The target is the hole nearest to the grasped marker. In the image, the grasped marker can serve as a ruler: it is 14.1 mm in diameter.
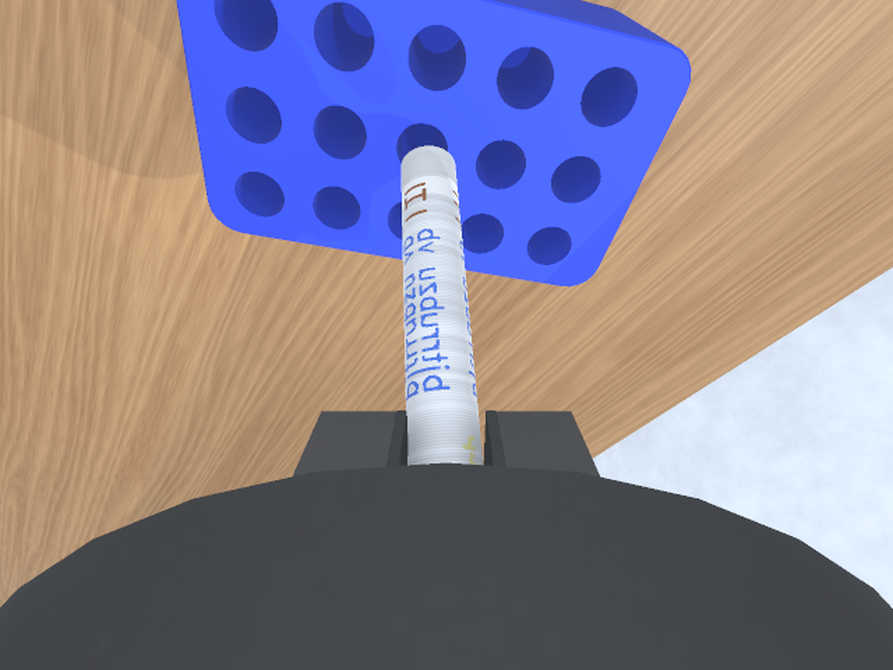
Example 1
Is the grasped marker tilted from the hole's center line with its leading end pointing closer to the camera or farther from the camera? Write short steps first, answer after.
Leading end at (428, 165)
50 mm back along its center line: (437, 335)
If it were straight, that would be at (420, 277)
The difference has a component of 66.6 px farther from the camera
At about 3.93 px/mm, that's 66.6 / 3.93 = 16.9 mm
Its rear end leans asin(16.9 / 50) = 20° that way, so its leading end points closer to the camera
Answer: closer
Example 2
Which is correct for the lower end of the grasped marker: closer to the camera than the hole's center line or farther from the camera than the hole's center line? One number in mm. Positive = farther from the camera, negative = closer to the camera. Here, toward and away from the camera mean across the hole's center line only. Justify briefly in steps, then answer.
Leading end at (428, 165), hole at (422, 149)
Gap along the axis ≈ 13.4 mm
Pushed straight in, it lands at (429, 145)
Its miss has a component of 4.9 px closer to the camera
Scale that way ≈ 3.55 px/mm
Offset = 4.9 / 3.55 = 1.4 mm
Answer: -1.4
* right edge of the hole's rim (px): (447, 152)
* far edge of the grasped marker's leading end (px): (425, 182)
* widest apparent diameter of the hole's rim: 53 px
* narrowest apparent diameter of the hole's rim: 51 px
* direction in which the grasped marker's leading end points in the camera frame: [-0.06, -0.89, 0.45]
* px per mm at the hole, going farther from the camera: 3.5
